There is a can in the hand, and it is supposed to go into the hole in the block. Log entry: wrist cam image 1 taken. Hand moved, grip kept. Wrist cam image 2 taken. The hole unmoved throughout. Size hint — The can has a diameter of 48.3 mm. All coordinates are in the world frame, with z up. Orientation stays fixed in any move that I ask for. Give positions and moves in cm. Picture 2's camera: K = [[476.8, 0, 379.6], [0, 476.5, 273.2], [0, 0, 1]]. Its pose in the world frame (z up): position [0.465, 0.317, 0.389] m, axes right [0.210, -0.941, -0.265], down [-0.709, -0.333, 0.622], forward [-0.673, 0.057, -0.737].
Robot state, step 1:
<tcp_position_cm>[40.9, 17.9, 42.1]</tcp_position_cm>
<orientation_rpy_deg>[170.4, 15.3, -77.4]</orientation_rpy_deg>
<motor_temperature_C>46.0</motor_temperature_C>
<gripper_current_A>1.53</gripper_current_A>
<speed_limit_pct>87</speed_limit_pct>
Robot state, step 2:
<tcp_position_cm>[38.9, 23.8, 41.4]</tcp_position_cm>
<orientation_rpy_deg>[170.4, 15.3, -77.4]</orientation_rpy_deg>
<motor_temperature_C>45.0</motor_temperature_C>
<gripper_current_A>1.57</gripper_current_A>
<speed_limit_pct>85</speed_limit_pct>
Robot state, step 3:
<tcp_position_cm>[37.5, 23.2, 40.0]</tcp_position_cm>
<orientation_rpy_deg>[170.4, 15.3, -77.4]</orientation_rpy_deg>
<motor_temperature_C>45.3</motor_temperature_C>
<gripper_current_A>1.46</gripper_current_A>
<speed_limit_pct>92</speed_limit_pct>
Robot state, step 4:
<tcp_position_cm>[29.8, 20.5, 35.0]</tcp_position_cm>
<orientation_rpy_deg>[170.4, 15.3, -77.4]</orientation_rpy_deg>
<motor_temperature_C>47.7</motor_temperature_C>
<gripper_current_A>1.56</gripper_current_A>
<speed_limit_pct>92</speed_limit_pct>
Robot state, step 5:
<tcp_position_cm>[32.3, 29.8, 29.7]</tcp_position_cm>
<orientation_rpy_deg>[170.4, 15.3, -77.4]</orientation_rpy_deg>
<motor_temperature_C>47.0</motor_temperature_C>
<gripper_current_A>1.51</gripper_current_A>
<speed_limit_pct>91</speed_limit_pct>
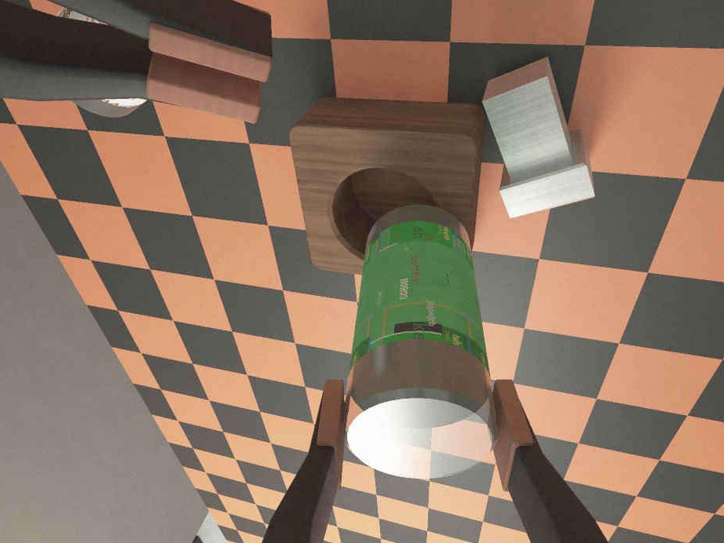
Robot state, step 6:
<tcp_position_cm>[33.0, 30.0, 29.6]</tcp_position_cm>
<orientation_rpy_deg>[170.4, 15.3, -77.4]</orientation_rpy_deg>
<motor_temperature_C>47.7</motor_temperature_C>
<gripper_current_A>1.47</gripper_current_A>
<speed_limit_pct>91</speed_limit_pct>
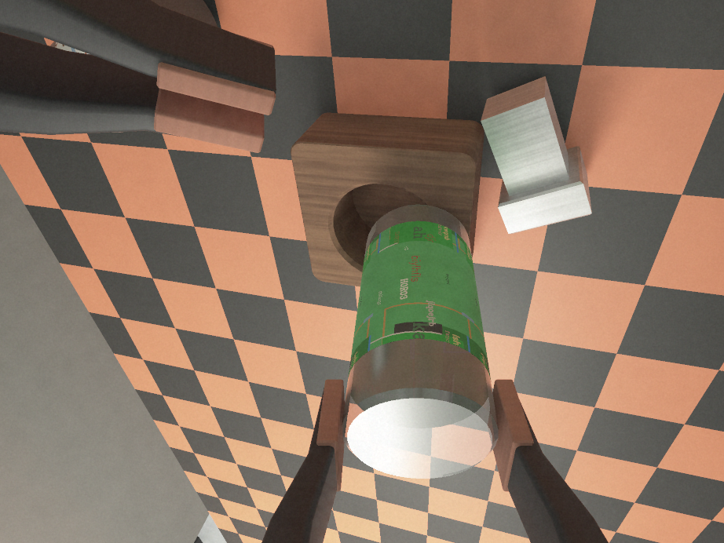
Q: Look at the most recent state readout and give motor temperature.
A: 47.7 C

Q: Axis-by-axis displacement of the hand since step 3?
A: [-4.5, 6.8, -10.4]
